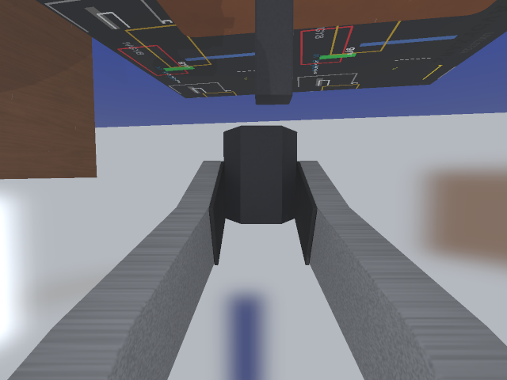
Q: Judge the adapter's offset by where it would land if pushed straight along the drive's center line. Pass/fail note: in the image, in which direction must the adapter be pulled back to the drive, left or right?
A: Right
